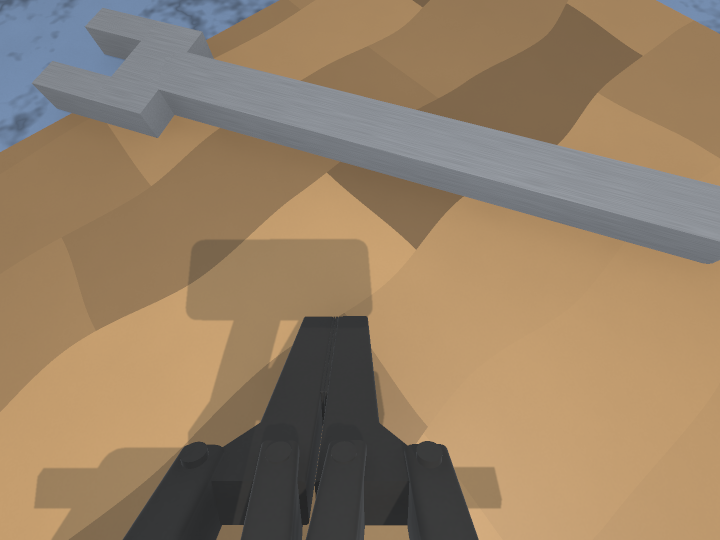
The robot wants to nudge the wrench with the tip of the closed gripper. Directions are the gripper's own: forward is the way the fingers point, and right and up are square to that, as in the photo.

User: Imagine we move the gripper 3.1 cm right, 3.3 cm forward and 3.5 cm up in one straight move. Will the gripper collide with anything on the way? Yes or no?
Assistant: No

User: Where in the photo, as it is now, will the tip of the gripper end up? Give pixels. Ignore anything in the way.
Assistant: [419, 205]

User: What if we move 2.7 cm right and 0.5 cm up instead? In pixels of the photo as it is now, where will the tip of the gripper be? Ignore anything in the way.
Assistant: [417, 316]

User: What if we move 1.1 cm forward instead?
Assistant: [338, 315]

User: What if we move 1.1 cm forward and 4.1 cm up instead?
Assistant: [333, 201]
